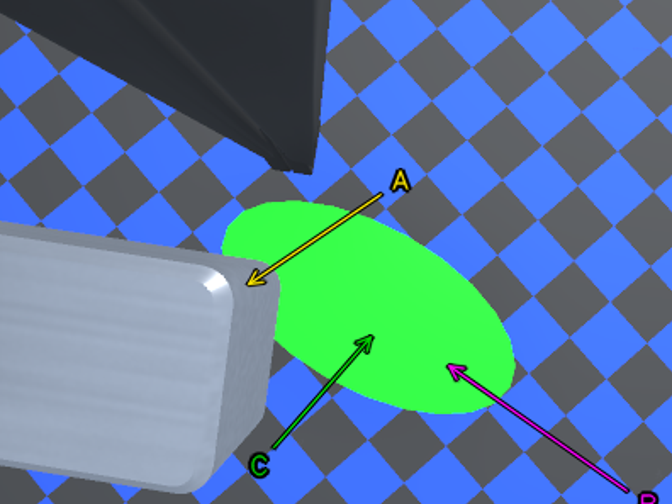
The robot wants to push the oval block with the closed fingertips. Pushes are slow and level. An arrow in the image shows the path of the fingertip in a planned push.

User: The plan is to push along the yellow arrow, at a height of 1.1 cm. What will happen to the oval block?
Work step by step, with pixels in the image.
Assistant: The push goes from (381, 194) to (248, 284).
In the image, it goes mostly left.
The center of mass is at (370, 309).
The push's line passes above the center of mass.
Pushing left, above the center of mass, turns it counterclockwise.
Answer: It slides, and turns counterclockwise by about 45° (seen from above).
